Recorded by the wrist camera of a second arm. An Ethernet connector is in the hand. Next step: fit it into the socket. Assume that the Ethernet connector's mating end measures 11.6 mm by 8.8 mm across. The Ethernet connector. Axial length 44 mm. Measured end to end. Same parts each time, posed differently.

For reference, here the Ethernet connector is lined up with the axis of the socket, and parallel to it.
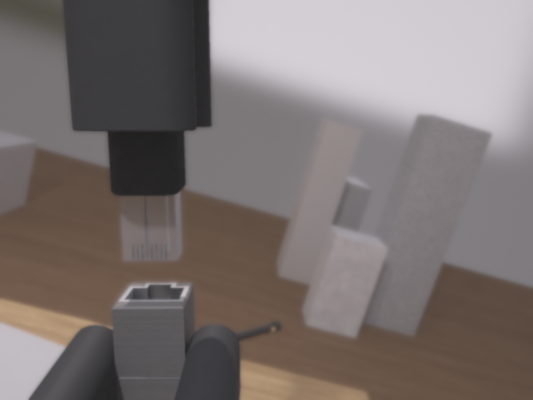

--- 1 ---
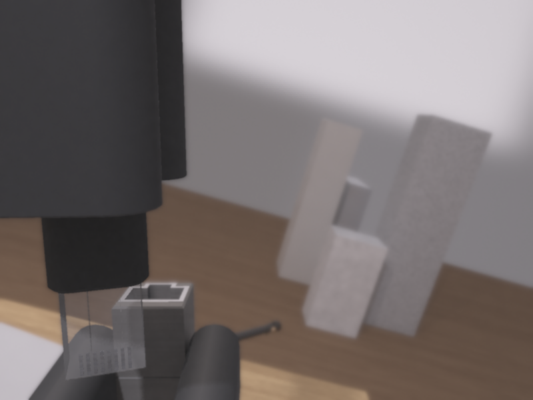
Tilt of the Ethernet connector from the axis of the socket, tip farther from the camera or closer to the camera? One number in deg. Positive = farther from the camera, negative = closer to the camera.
0.0

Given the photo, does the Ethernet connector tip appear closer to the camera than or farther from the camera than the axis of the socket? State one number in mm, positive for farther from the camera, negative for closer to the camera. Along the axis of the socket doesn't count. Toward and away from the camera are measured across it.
-28.5

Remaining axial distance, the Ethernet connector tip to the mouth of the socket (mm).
0.4 mm

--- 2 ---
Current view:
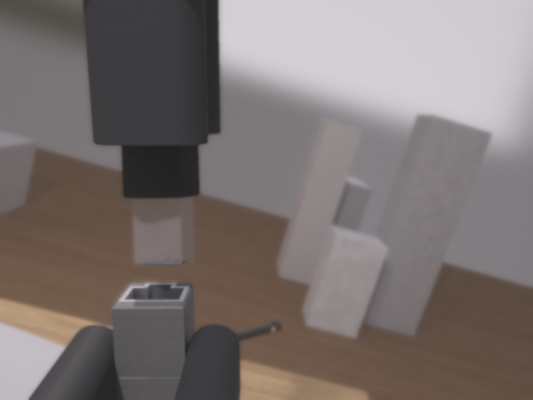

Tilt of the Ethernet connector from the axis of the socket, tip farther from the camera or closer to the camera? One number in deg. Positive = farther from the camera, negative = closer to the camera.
-7.9

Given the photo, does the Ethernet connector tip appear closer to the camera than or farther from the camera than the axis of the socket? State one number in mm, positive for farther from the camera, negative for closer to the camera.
+1.7

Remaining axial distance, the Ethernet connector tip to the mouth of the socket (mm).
6.5 mm

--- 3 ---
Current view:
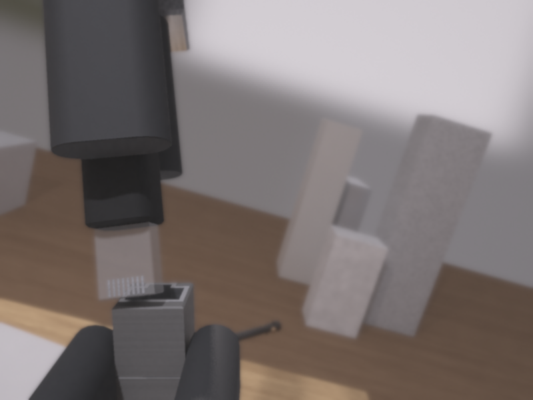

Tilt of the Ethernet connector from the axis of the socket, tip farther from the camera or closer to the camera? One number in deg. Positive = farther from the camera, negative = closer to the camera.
-20.0

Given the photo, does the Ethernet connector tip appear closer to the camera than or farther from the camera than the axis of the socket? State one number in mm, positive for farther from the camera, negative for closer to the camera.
-5.6

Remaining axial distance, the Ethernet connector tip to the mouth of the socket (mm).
2.1 mm

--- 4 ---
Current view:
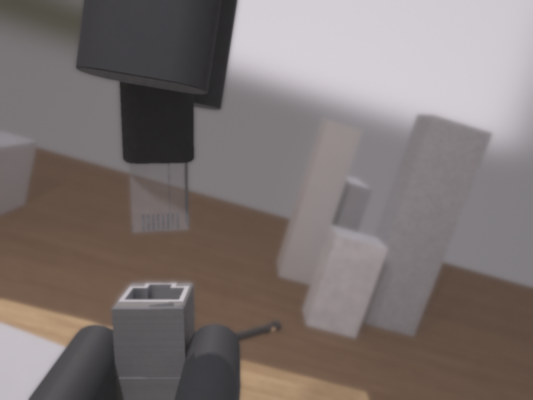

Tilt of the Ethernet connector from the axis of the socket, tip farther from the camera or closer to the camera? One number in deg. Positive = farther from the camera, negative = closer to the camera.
+2.8

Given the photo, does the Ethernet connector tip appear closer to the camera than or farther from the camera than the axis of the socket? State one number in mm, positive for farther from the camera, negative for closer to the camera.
-1.8

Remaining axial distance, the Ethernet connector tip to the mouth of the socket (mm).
15.6 mm

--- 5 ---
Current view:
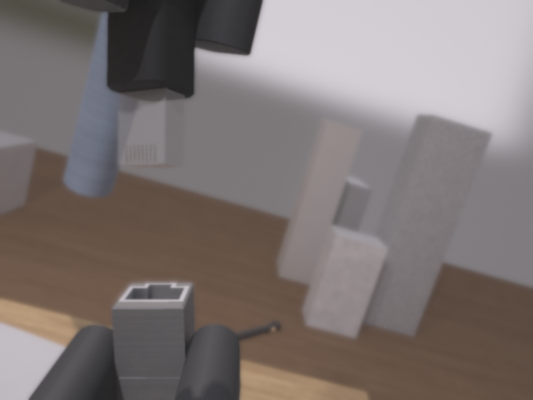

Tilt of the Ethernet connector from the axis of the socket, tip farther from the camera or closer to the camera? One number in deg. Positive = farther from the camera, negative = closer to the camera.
-10.1

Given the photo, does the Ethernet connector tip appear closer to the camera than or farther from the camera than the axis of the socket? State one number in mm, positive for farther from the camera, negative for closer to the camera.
-3.9

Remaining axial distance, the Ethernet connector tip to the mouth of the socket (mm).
29.2 mm

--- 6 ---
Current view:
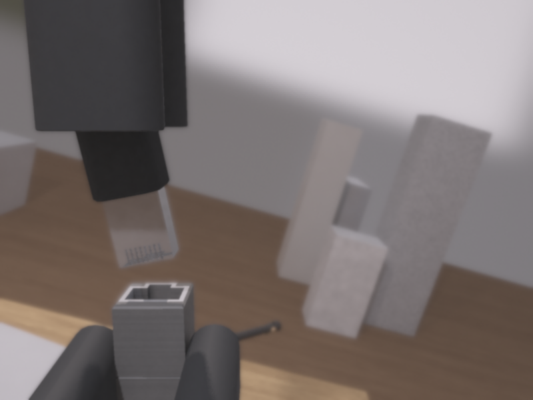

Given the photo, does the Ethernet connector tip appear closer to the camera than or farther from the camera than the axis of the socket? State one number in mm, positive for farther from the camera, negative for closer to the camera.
-2.5

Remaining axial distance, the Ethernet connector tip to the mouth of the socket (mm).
8.9 mm

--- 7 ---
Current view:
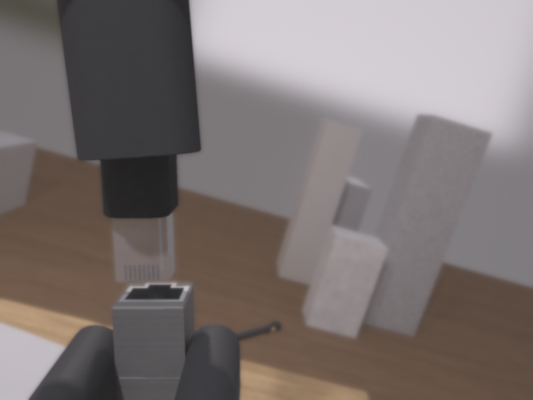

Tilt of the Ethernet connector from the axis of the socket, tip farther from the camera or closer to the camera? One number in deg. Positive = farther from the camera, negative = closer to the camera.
0.0

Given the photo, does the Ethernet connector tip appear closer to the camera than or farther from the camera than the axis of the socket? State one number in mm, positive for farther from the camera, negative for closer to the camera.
+0.6

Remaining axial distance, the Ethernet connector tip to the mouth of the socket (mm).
3.9 mm
